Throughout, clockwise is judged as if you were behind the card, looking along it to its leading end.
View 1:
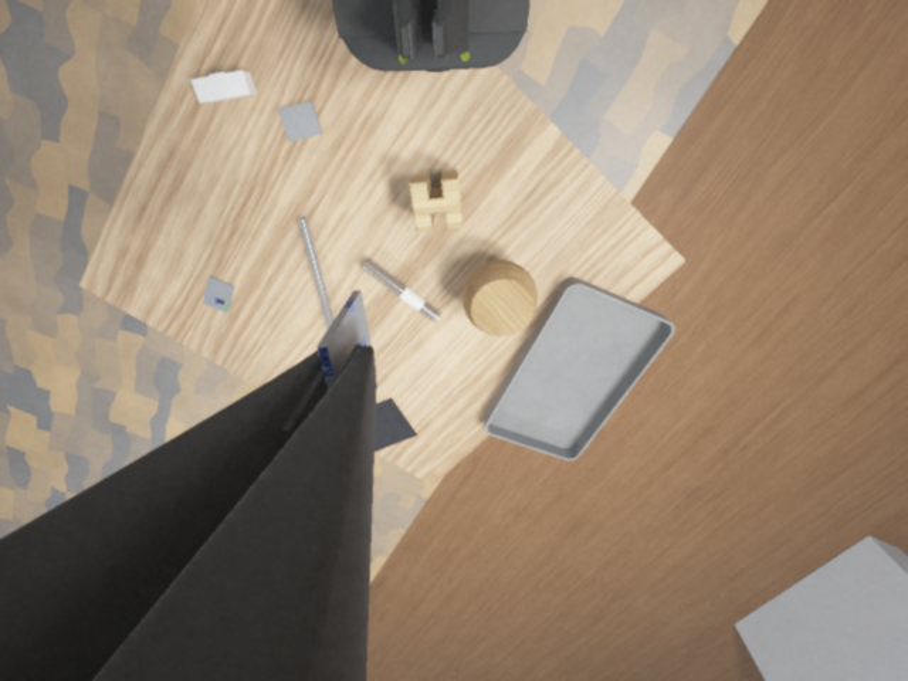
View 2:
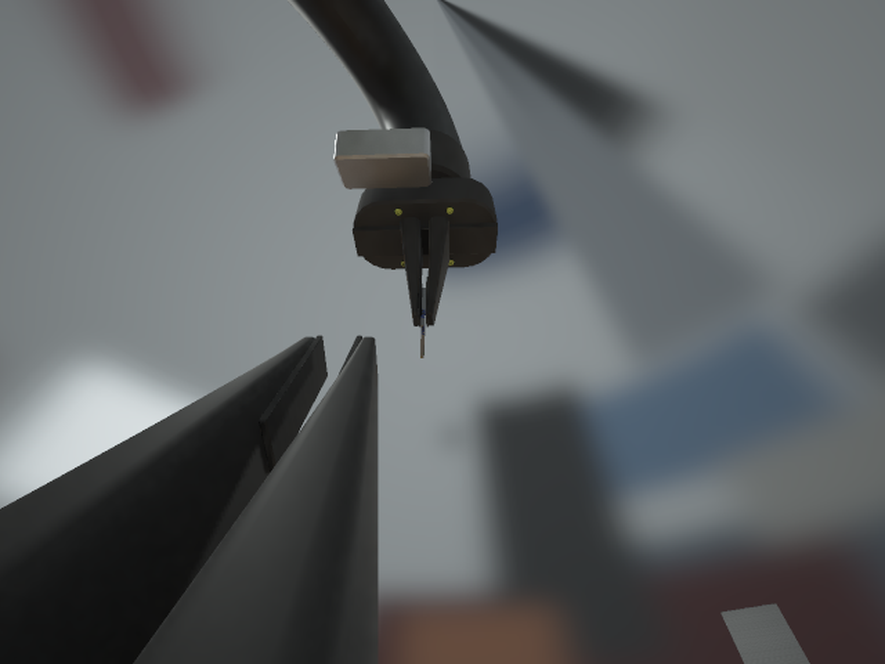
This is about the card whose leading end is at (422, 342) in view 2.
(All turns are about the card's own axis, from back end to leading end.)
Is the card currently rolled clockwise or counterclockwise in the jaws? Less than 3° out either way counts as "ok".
Counterclockwise
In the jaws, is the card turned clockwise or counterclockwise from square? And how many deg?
Counterclockwise, 5°
